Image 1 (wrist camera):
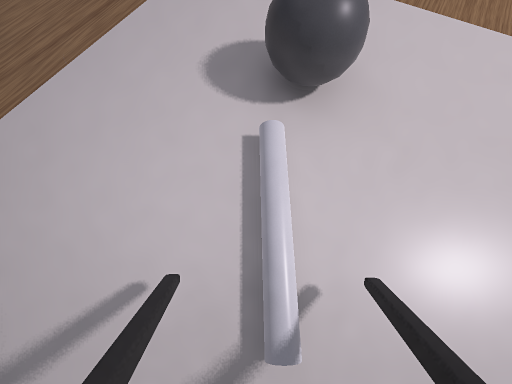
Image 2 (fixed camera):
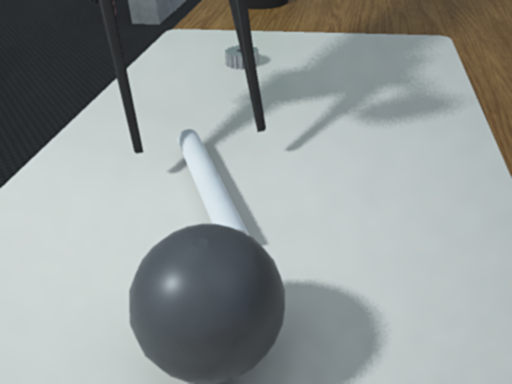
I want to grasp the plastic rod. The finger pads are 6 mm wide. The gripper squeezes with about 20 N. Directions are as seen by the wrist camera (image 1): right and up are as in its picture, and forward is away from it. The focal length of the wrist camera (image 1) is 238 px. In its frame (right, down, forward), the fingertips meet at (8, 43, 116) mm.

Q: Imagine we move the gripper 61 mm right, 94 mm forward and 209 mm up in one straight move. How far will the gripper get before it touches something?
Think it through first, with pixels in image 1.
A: Path of the gripper's tip: (272, 280) to (334, 4)
Height above the table: 24 mm to 22 mm
After 172 mm, a finger hits the ball at (265, 44).
Answer: About 172 mm
